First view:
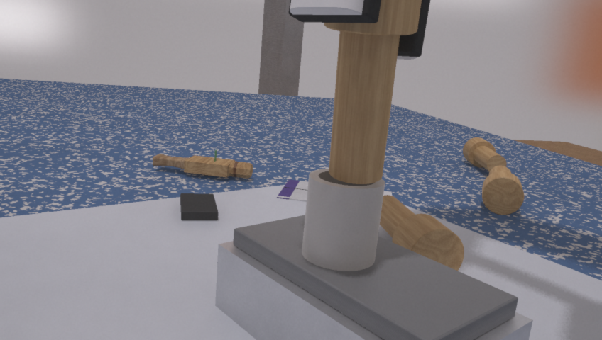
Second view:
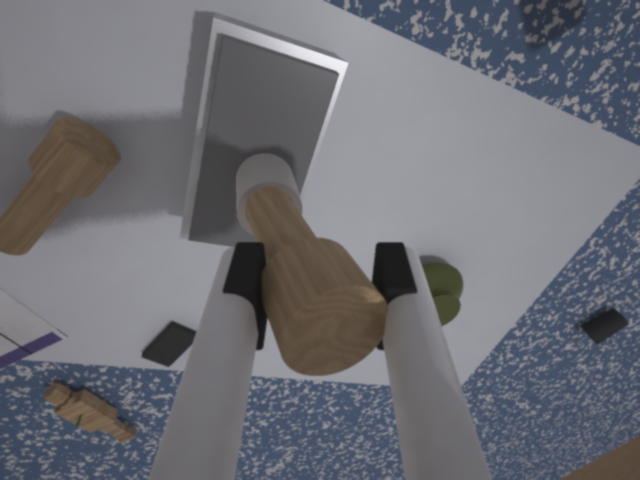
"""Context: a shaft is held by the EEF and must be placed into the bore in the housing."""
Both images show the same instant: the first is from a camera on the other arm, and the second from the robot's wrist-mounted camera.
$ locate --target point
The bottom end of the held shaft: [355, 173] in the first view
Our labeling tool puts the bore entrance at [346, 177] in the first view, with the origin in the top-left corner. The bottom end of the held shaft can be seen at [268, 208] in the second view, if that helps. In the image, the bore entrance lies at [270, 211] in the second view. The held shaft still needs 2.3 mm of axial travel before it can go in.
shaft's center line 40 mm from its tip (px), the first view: [366, 60]
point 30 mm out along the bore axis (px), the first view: [356, 94]
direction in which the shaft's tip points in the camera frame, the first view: [-0.05, 0.92, 0.39]
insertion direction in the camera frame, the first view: [-0.09, 0.97, 0.24]
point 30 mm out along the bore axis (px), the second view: [277, 254]
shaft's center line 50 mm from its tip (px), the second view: [307, 279]
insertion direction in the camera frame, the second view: [-0.19, -0.56, 0.81]
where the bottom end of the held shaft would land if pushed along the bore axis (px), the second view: [268, 205]
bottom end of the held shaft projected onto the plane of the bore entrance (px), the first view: [354, 179]
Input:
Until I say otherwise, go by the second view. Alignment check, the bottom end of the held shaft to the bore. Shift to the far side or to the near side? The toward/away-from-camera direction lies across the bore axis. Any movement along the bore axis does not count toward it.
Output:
far side
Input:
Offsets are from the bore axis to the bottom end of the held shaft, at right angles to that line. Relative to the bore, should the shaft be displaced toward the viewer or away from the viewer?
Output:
Away from the viewer
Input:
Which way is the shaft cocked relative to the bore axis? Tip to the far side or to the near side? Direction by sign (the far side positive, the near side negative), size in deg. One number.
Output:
+3
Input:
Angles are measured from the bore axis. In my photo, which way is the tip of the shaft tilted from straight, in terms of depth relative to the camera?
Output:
Away from the camera
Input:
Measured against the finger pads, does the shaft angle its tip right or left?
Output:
left
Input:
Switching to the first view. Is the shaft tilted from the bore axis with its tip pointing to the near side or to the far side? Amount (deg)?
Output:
far side, 9°
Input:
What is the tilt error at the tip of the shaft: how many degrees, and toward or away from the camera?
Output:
9° away from the camera
